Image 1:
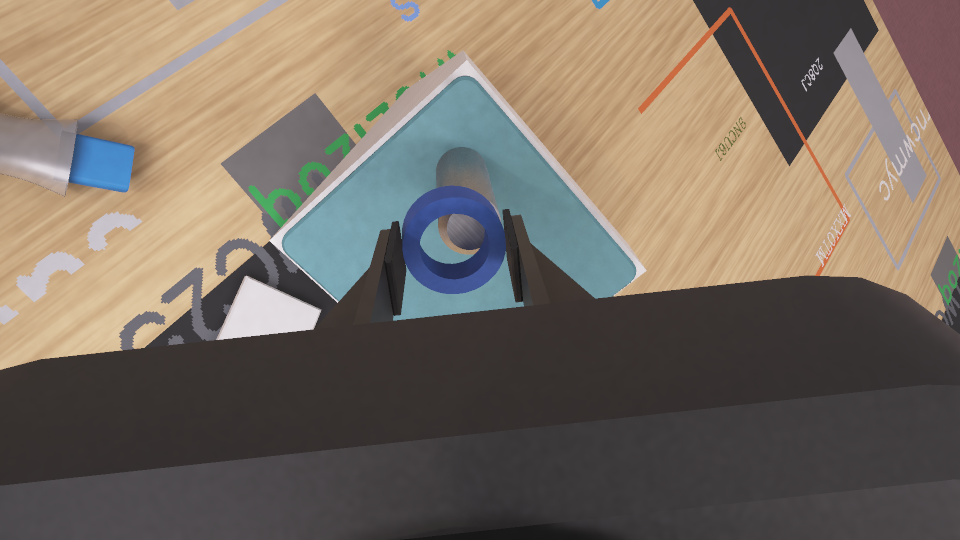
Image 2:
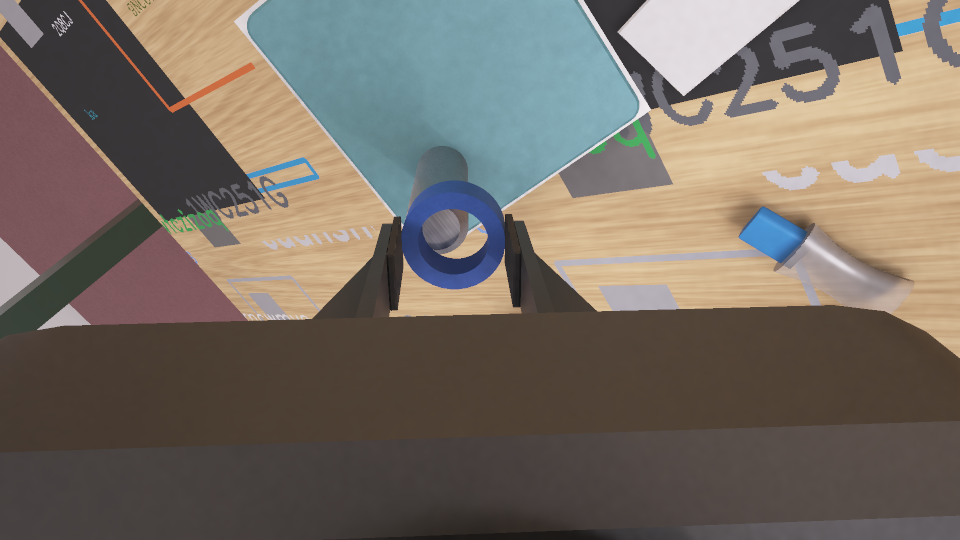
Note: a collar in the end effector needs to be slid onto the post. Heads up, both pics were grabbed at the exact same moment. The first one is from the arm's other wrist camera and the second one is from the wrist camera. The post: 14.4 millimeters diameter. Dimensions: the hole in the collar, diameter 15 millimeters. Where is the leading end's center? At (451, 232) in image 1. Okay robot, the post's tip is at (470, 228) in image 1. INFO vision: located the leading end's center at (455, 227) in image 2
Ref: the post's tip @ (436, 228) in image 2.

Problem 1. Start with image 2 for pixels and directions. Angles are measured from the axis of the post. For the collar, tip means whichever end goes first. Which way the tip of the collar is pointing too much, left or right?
It points too much to the right.

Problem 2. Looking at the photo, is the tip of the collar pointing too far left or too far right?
It's pointing too far right.

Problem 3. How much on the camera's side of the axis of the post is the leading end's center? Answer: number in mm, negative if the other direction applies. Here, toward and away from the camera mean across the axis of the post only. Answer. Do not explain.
0.7

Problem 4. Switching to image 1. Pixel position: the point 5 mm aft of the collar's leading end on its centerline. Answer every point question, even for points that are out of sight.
(453, 240)

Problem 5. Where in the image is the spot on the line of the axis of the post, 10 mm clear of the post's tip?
(472, 244)

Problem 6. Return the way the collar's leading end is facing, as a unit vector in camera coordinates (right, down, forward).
[-0.12, -0.39, 0.91]

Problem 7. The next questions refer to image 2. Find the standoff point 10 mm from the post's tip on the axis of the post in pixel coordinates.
(434, 245)

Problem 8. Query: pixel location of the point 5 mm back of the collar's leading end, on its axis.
(454, 235)

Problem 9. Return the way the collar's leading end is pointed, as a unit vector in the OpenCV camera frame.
[0.03, -0.41, 0.91]

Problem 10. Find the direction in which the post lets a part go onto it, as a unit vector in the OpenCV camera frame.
[-0.02, -0.41, 0.91]

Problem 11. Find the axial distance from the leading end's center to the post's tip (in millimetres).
0.7

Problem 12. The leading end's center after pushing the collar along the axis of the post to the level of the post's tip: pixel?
(455, 226)

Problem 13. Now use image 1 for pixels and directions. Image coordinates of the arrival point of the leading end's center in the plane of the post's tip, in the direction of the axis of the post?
(451, 231)
